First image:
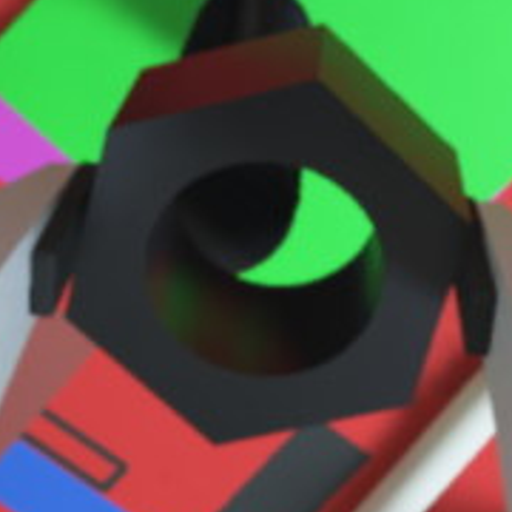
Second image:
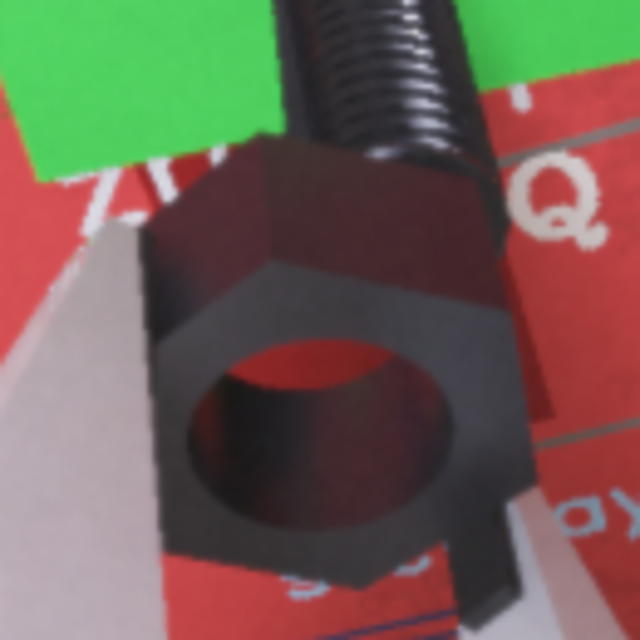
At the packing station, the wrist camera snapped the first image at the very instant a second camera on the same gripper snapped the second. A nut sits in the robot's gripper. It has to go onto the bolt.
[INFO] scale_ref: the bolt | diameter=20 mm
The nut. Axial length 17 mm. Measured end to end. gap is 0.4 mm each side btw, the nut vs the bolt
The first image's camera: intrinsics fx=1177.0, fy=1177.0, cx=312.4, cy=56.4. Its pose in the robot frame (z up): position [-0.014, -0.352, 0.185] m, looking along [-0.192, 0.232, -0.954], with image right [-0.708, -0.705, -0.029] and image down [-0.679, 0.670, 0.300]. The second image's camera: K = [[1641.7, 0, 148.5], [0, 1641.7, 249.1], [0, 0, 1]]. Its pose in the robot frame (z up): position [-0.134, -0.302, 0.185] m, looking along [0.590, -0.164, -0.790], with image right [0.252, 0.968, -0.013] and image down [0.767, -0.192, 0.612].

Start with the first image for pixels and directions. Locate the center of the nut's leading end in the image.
[277, 192]
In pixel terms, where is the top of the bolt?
[209, 201]
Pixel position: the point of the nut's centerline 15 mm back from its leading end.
[265, 261]
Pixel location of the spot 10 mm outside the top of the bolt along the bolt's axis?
[198, 242]
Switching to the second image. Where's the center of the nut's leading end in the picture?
[304, 300]
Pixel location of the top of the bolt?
[403, 236]
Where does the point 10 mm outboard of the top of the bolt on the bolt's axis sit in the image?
[416, 307]
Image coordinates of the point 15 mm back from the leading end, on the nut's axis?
[318, 422]
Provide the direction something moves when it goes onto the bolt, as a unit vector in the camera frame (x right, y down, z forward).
[0.01, -0.61, 0.79]
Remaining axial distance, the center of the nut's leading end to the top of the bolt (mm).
8.7 mm
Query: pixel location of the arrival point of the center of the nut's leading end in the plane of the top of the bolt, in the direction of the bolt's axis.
[298, 239]
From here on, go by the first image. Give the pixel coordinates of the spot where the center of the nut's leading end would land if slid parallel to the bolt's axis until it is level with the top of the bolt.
[281, 158]
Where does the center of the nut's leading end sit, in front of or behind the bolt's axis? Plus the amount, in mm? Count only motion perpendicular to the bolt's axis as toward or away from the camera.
In front, 6.7 mm
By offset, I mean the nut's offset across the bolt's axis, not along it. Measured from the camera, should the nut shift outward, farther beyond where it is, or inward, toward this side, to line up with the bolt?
Outward
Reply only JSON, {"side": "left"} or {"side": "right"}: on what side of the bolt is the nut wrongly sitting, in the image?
{"side": "right"}
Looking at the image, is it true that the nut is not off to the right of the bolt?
No
